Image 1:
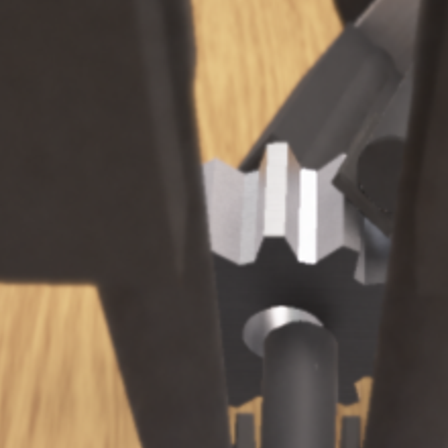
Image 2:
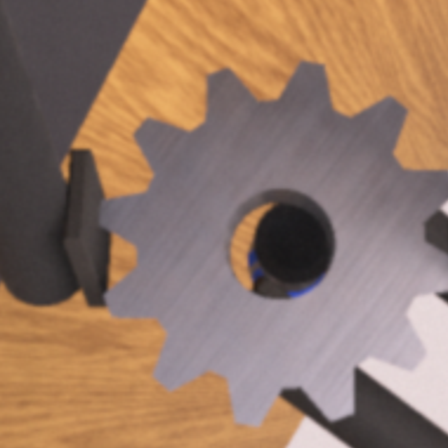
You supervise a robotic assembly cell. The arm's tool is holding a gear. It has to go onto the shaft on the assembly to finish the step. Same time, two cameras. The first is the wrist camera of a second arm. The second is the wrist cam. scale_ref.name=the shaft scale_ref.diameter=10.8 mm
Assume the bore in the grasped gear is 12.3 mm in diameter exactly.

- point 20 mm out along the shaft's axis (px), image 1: [303, 235]
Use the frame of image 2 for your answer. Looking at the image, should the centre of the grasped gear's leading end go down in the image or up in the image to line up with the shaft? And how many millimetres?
up, 2 mm
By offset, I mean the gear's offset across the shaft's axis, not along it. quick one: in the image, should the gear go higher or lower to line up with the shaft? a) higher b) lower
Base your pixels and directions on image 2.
a
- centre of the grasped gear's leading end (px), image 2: [280, 252]
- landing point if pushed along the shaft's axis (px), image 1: [284, 338]
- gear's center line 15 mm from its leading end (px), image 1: [286, 259]
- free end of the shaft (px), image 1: [300, 336]
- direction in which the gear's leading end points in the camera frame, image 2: [0.03, -0.02, 1.00]
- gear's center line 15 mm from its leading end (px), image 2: [279, 245]
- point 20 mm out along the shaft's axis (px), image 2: [298, 228]
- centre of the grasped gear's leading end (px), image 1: [284, 335]
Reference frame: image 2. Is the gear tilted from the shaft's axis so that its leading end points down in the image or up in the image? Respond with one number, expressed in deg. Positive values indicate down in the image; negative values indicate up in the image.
0
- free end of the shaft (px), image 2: [296, 240]
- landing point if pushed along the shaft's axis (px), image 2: [280, 253]
